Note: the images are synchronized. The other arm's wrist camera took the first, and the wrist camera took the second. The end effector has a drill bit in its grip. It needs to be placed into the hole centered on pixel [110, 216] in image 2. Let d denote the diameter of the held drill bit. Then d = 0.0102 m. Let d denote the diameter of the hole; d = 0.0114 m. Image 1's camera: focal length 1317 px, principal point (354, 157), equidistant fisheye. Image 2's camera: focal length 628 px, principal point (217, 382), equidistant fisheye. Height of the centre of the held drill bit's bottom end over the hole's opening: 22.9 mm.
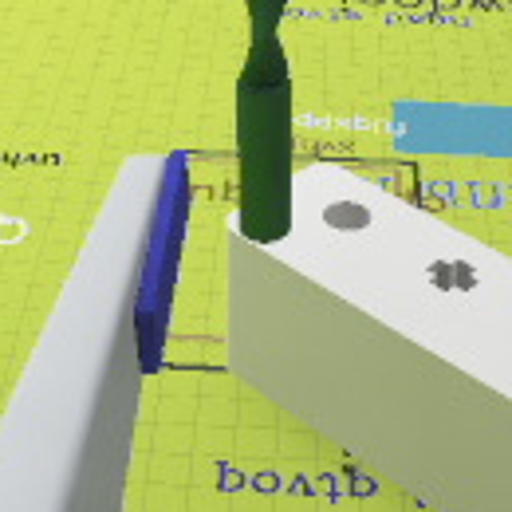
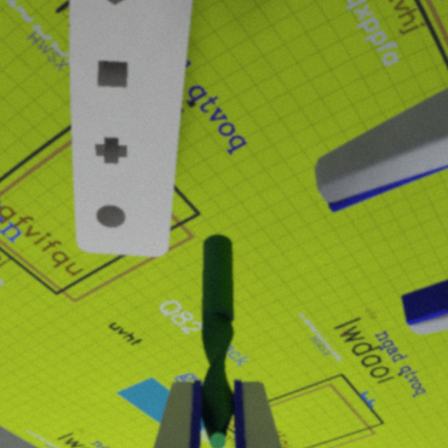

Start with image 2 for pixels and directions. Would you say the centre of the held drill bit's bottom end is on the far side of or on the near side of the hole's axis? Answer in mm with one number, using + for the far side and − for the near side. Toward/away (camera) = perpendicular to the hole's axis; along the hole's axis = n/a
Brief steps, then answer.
Image 2: leading end at (217, 242), hole at (110, 216)
Image 1: leading end at (265, 231), hole at (347, 216)
Let g be the gap along the axis, d the offset away from image 2's camera, and s the offset to the right in image 2
s ≈ 39.7 mm
In image 2 it looks 2.1 mm out along the axis: 0.65 g + 0.76 d - 0.1 s = 2.1
In image 1 it looks -16.0 mm across the axis (right is positive): -0.77 d - 0.63 s = -16.0
Solving: g = 23.0 mm, d = -11.7 mm
Answer: -11.7
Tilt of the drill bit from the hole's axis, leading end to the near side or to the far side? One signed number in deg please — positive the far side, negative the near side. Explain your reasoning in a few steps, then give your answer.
If it were straight, the drill bit would be seen about 42° from end-on
It's seen about 44° from end-on
Its tail end leans 44 - 42 = 2° to the far side, so its leading end points to the near side
Answer: -2
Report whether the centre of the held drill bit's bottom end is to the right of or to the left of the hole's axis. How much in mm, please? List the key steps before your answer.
Leading end at (217, 242), hole at (110, 216)
Gap along the axis ≈ 22.9 mm
Pushed straight in, it lands at (217, 202)
Its miss has a component of 105.3 px right
Scale that way ≈ 2.65 px/mm
Offset = 105.3 / 2.65 = 39.7 mm
Answer: Right, 39.7 mm
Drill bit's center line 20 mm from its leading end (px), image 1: (264, 145)
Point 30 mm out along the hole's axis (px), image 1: (355, 105)
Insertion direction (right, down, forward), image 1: [-0.07, 0.83, 0.56]
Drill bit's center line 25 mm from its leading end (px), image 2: (217, 297)
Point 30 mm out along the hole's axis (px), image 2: (100, 271)
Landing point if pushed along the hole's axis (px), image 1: (262, 318)
